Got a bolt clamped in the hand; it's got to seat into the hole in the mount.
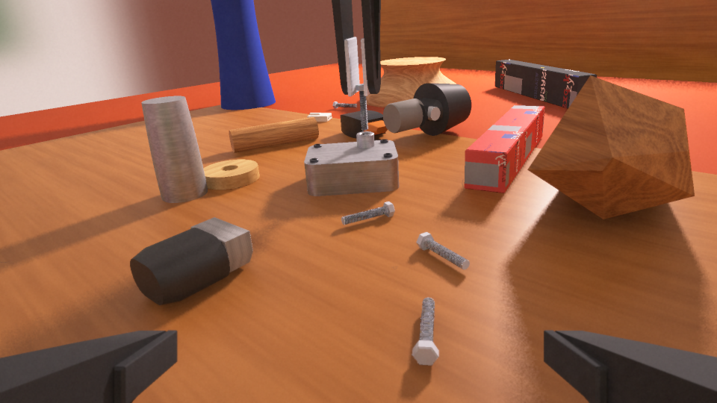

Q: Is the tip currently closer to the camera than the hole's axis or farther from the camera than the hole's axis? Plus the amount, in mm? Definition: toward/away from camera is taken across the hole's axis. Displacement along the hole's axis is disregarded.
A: Hard to tell from this view: probably between 5.0 mm closer and 5.0 mm farther. I'd look again from closer, or from another side.
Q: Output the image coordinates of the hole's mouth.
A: (365, 133)
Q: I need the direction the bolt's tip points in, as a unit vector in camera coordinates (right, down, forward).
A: [0.06, 0.92, 0.38]
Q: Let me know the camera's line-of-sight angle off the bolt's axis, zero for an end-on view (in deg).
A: 76°
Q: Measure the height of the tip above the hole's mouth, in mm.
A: 2.4 mm
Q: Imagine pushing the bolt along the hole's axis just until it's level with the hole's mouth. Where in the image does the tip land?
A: (365, 133)
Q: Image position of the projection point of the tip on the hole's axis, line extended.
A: (364, 129)
